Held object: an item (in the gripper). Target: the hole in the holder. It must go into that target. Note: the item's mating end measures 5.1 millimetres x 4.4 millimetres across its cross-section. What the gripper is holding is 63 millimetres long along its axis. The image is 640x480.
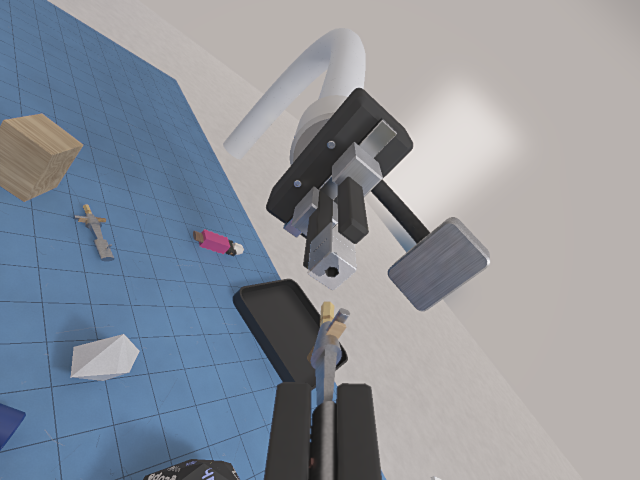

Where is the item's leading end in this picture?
[327, 305]
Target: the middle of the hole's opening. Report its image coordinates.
[331, 272]
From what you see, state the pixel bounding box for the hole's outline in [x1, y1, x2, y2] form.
[325, 267, 338, 277]
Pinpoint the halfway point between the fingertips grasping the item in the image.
[324, 391]
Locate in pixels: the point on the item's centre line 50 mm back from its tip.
[323, 438]
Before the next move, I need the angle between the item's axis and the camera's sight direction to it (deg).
43.5°
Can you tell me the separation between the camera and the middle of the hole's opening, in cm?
15.1 cm
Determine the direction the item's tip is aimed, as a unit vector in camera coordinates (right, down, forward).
[0.04, -0.54, 0.84]
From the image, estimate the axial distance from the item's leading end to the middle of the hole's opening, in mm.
18.7 mm
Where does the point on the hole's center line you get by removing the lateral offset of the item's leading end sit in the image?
[331, 302]
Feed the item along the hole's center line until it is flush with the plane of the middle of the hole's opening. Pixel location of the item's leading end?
[328, 274]
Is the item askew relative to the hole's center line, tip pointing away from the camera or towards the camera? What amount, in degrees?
0.0°
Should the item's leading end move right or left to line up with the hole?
right
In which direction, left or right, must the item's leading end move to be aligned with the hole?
right
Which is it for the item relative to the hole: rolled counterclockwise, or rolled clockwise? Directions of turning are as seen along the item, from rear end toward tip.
counterclockwise
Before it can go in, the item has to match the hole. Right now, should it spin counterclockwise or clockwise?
clockwise
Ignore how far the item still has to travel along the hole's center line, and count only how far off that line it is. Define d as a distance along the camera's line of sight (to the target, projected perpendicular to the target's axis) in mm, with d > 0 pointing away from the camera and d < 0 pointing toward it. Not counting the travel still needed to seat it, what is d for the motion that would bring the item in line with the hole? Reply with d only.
-1.5
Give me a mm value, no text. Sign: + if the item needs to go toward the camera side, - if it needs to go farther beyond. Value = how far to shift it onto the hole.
1.5
